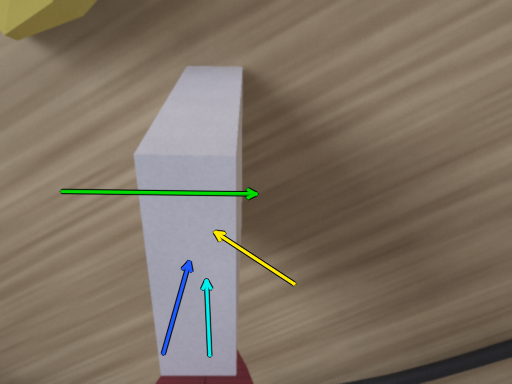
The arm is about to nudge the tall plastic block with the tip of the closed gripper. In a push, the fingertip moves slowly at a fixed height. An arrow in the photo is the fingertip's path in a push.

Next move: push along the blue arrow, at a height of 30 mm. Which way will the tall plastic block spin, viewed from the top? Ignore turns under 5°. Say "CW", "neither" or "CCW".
neither
